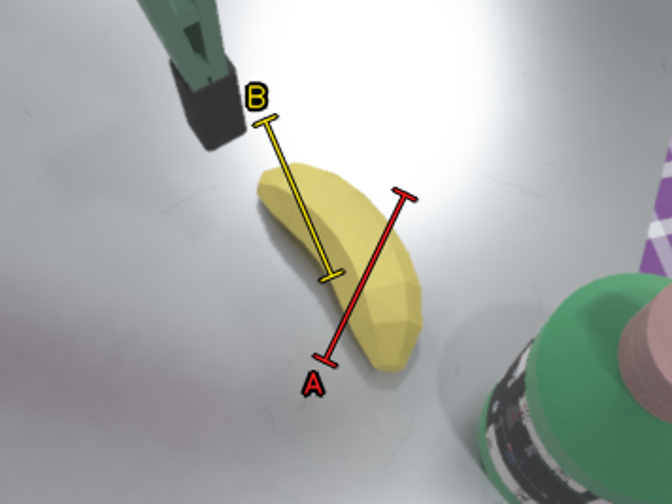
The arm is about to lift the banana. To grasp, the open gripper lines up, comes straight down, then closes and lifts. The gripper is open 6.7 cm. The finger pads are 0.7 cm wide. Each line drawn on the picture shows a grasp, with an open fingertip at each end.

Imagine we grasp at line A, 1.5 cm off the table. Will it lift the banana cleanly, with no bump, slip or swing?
No
